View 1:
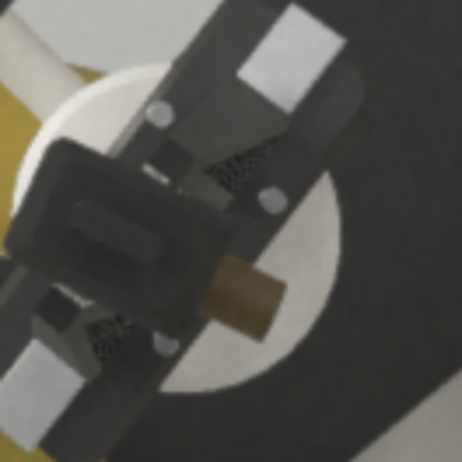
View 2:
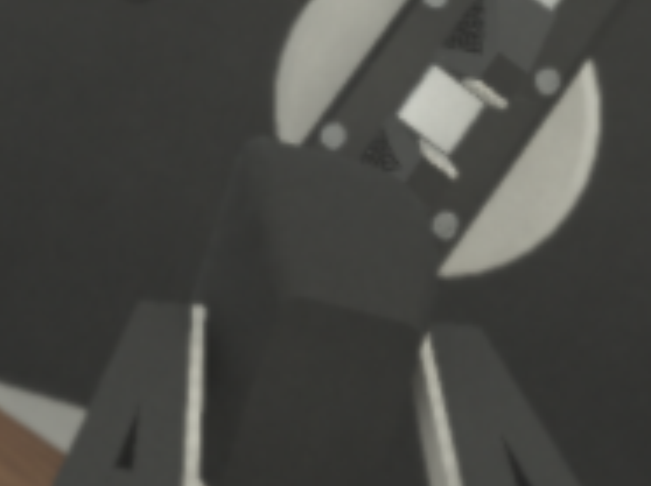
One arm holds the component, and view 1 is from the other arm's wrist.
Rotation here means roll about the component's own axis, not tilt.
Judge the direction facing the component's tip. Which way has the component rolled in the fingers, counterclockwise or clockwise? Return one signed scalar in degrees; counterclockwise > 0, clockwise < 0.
12.9
